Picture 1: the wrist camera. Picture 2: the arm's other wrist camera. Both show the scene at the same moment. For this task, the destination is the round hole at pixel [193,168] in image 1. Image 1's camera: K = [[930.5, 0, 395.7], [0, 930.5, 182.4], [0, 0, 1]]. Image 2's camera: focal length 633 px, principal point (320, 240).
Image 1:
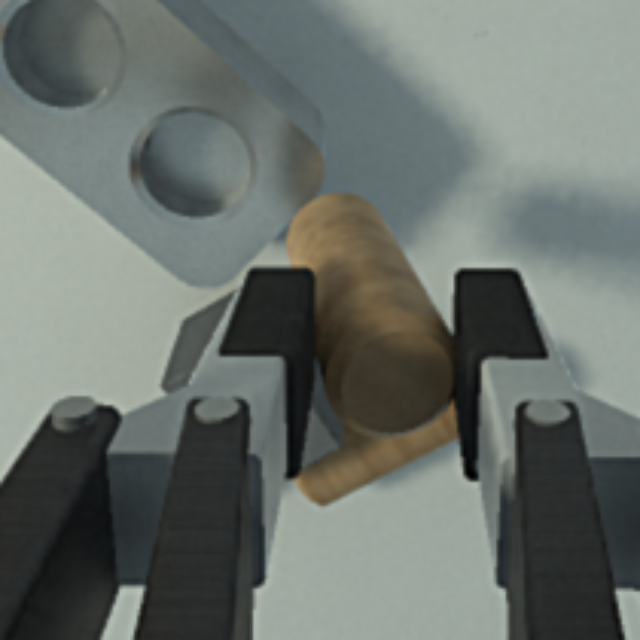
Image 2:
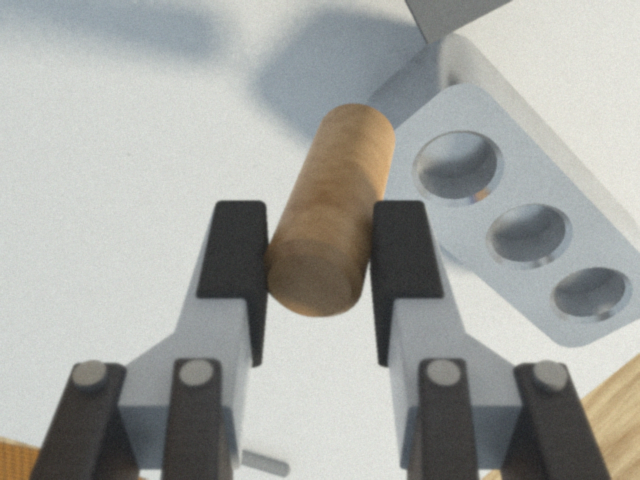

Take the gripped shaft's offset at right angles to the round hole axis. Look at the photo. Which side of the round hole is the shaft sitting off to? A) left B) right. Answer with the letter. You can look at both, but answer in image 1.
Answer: B

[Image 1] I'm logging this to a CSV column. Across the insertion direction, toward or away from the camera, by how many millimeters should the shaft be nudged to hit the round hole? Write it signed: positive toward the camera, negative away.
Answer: 7

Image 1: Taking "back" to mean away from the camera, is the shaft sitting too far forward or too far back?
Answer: too far back

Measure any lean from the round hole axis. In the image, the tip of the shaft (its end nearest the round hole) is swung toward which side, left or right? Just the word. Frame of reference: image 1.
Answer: left

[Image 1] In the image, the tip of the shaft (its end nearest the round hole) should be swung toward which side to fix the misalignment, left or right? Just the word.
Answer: right
